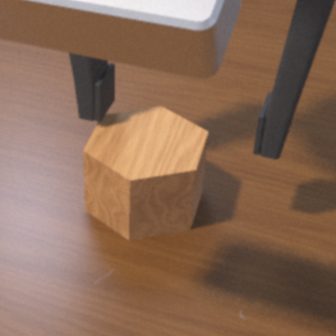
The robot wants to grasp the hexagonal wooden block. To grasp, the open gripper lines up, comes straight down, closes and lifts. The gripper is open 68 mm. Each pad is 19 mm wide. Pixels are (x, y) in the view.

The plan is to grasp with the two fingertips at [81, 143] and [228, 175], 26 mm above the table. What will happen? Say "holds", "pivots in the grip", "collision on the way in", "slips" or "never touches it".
holds
